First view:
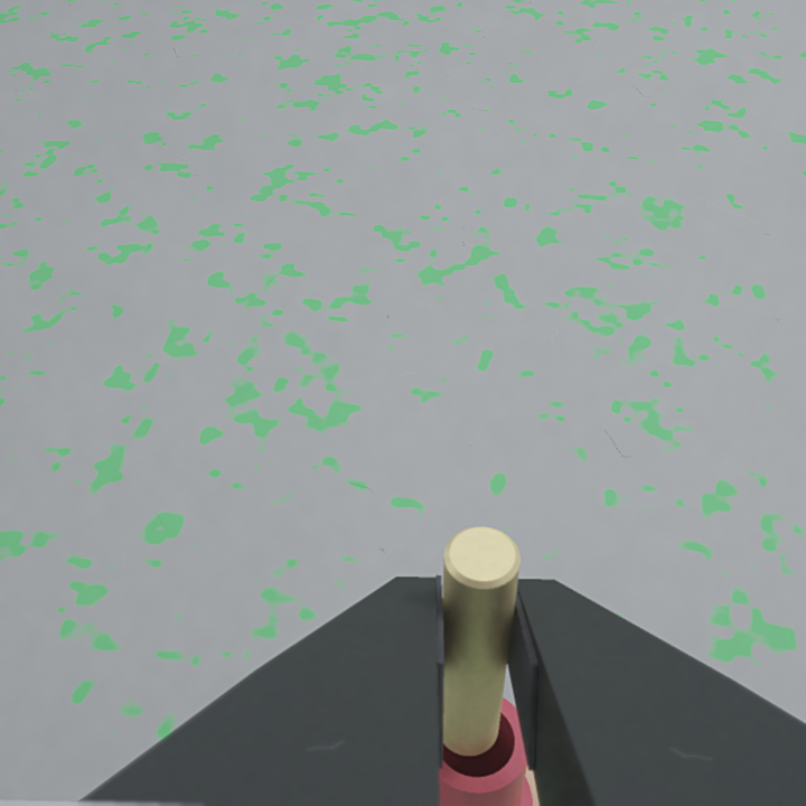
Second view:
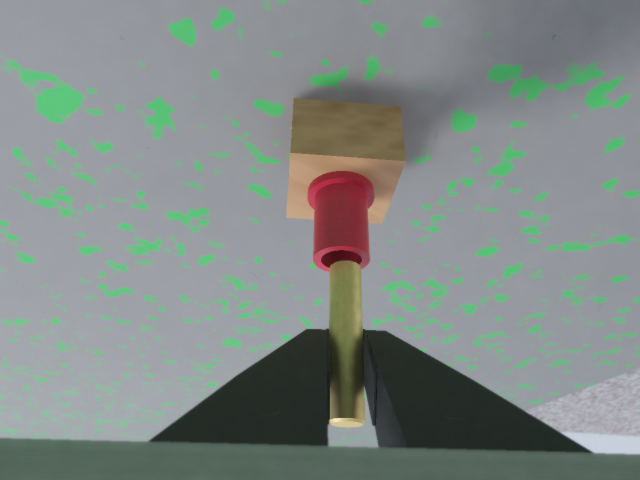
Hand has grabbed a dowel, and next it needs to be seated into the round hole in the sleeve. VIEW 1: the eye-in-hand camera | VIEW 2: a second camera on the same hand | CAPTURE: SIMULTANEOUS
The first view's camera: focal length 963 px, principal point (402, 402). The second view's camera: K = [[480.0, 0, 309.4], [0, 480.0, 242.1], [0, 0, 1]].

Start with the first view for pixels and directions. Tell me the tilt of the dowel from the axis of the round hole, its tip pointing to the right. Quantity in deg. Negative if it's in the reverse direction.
0
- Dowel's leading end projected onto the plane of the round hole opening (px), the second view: (345, 261)
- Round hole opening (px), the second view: (341, 260)
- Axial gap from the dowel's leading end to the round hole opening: 1 mm
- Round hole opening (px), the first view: (475, 738)
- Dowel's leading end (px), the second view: (345, 266)
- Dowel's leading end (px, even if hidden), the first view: (467, 728)

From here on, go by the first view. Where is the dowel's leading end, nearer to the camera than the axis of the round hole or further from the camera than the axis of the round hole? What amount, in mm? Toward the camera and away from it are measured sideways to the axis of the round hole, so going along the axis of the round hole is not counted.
Further, 1 mm
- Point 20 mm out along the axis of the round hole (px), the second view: (341, 333)
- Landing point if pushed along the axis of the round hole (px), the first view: (467, 733)
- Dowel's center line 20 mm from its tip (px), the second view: (346, 339)
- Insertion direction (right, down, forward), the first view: [0.01, 0.71, 0.70]
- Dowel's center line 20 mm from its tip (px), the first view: (474, 650)

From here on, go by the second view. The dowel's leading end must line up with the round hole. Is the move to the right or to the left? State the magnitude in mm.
Left, 1 mm
